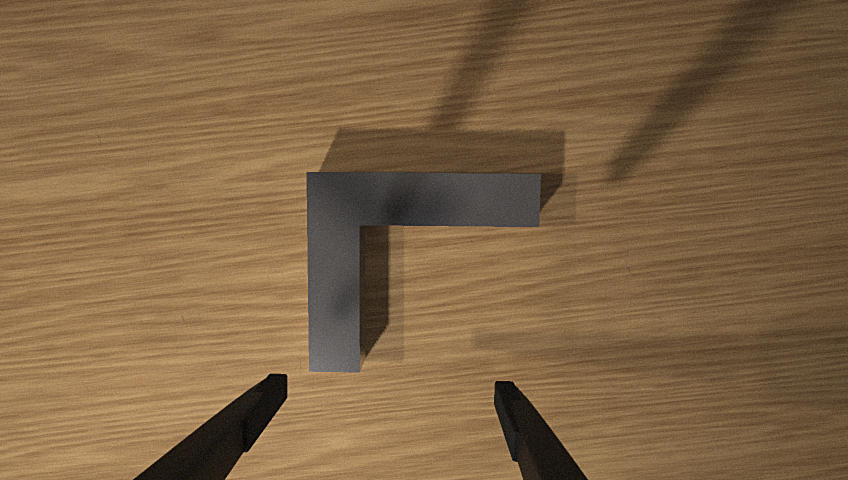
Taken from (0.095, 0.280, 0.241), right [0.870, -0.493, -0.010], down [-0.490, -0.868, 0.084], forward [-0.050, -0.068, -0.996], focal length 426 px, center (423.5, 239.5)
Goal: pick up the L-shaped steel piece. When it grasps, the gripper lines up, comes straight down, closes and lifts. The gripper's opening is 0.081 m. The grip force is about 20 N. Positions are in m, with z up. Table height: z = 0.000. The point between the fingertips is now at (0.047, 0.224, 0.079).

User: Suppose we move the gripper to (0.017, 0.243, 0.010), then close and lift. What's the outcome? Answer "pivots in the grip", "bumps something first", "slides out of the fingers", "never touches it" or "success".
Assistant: pivots in the grip

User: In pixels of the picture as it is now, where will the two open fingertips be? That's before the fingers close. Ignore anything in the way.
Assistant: (265, 330) and (410, 335)
